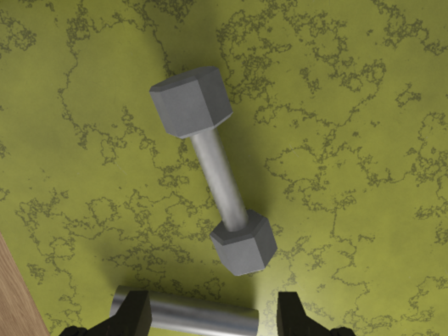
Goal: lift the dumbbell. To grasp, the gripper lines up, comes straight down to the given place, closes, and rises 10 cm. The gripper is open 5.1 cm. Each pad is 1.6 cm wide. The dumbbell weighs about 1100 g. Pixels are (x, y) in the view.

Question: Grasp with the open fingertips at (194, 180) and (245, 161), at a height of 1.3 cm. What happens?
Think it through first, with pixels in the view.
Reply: Way in: clear.
The fingers overlap it by 2.5 cm from their tips.
Width at the pads: 2.4 cm
Once gripped, the pads press on it head-on.
Weight: about 1100 g
Center of mass: (220, 178), 0.2 cm horizontally from the middle of where it's gripped
The pads can hold that.
Answer: It's held firmly, and lifts cleanly.
